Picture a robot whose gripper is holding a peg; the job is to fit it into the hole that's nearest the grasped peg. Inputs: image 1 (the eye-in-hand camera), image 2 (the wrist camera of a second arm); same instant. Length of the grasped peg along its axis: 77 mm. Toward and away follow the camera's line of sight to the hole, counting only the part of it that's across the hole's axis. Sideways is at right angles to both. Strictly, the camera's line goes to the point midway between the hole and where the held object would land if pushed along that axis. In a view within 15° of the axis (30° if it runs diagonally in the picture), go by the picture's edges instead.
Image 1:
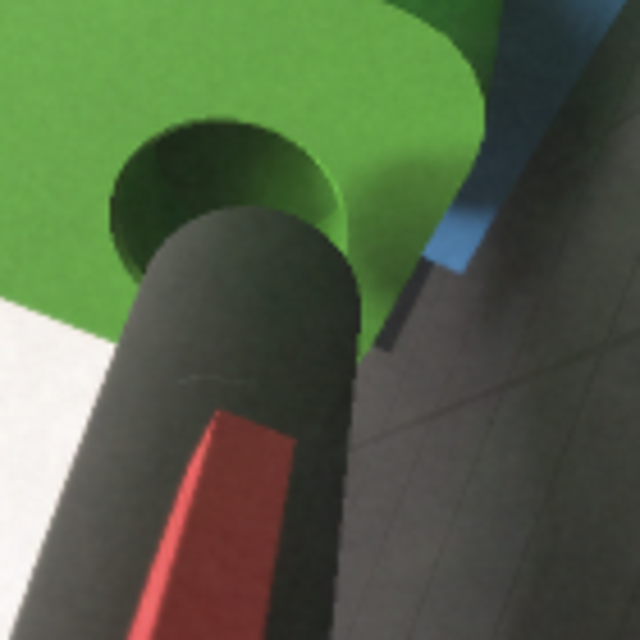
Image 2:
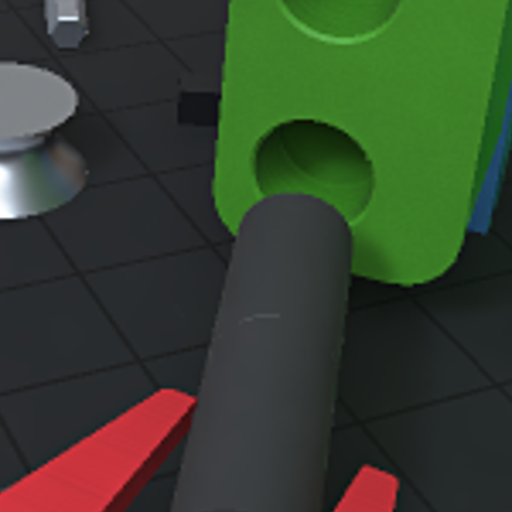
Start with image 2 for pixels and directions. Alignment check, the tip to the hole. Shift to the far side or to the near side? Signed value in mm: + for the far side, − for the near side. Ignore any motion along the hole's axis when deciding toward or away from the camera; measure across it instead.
-4

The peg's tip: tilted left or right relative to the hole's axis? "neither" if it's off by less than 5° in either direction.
left

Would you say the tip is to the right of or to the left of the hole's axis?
right
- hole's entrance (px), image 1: (227, 225)
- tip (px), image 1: (249, 311)
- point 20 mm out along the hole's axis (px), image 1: (187, 337)
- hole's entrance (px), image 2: (311, 178)
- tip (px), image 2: (294, 242)
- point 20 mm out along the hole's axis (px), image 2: (280, 235)
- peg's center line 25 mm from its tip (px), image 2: (279, 329)
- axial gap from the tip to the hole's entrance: 14 mm
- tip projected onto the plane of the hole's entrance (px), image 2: (316, 200)
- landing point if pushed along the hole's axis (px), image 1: (274, 232)
